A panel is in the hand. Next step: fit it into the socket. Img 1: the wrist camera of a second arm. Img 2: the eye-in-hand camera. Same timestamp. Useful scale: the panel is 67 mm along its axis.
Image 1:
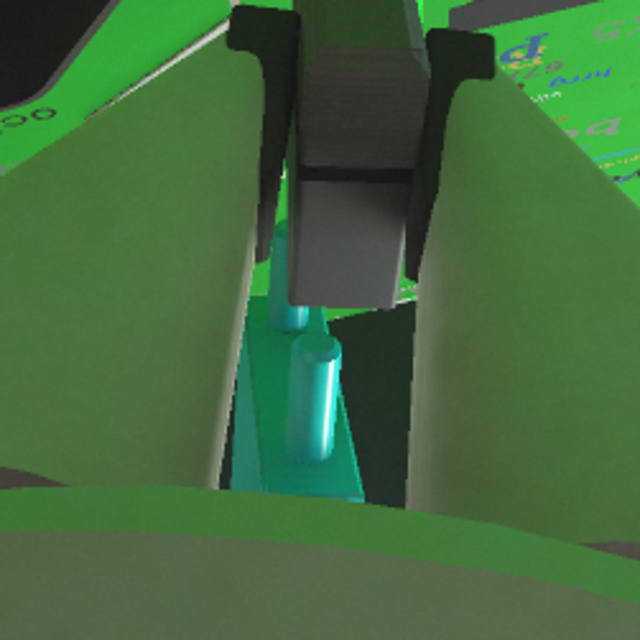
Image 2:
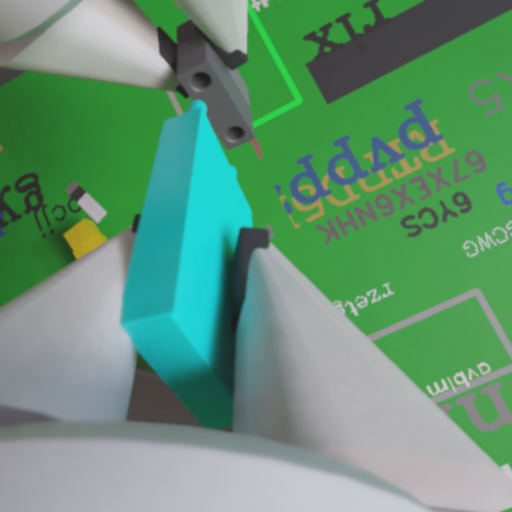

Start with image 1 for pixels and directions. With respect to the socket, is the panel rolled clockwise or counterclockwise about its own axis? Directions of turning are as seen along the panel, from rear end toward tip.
Clockwise
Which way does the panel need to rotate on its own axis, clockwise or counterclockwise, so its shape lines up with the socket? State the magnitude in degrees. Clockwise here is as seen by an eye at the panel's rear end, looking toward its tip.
Counterclockwise, 4.6°
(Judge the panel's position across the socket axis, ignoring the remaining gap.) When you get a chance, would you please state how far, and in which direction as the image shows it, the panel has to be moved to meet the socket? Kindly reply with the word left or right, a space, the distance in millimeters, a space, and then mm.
right 2.0 mm
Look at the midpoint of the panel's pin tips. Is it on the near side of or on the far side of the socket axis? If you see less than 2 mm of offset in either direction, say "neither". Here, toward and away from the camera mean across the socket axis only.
neither
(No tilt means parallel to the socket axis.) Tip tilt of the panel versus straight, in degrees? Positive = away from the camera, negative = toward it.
+11.5°
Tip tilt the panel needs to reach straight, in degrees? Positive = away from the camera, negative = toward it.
-11.5°
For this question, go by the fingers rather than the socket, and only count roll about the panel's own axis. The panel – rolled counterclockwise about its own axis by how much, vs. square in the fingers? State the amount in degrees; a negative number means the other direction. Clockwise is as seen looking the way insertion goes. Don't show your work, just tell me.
29.6
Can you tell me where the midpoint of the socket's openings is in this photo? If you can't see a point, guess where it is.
[335, 191]
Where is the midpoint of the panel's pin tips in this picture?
[304, 278]
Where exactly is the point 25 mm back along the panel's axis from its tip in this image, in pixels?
[287, 487]
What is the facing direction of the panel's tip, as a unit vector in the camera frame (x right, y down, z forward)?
[0.08, -0.93, -0.36]
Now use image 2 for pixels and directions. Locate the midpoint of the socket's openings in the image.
[218, 109]
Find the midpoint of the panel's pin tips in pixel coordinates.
[213, 140]
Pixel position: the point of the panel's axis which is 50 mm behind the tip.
[199, 293]
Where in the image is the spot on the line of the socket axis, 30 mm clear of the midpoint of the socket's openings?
[226, 195]
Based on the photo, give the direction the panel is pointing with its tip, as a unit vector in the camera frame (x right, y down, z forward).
[0.08, -0.67, 0.73]
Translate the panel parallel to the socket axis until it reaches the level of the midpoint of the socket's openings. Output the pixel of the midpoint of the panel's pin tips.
[211, 112]
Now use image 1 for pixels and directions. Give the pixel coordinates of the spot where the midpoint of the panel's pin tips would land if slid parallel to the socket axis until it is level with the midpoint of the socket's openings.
[312, 191]
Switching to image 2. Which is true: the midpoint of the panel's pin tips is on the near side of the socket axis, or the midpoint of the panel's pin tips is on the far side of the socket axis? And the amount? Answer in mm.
Far side, 0.7 mm
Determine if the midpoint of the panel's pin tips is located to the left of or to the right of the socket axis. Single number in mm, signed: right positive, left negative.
-1.9
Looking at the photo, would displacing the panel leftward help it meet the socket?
No
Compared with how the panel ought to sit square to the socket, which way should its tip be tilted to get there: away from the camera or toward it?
Toward it
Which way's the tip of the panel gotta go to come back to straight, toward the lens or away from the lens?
Toward
